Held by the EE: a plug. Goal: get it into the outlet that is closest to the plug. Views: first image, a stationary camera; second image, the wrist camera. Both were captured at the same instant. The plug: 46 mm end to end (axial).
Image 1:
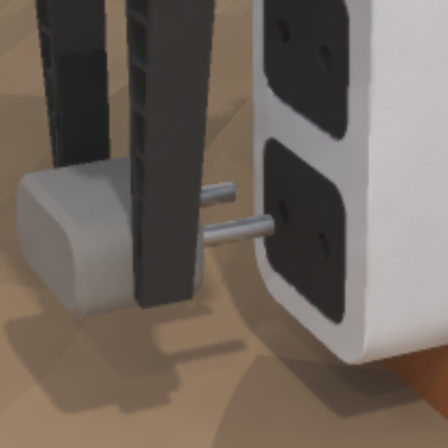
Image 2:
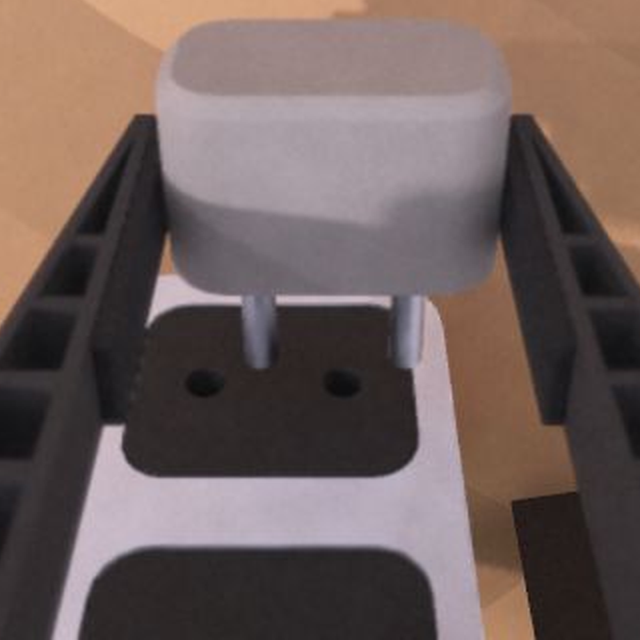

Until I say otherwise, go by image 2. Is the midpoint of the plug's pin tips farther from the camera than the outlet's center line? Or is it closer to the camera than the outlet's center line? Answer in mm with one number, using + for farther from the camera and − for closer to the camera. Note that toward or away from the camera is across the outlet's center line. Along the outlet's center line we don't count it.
-3.4

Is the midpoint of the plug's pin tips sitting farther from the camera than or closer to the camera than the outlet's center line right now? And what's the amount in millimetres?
Closer, 3.4 mm
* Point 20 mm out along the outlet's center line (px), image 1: (214,246)
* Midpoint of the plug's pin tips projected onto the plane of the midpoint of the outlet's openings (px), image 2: (333,399)
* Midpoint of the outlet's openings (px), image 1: (302,229)
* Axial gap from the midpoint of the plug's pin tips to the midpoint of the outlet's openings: 7.5 mm
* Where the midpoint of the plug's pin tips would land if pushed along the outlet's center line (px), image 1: (285,201)
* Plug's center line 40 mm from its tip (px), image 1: (72,240)
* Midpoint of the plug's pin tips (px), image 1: (252,207)
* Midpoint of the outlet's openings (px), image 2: (274,381)
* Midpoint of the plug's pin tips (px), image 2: (333,358)

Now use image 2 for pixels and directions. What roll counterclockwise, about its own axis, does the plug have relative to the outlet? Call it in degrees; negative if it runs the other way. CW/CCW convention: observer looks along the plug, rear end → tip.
0

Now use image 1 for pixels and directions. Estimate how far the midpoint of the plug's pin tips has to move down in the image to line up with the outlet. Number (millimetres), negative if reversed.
6.4

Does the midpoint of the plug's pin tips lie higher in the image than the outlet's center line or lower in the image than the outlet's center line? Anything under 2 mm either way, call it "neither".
Higher
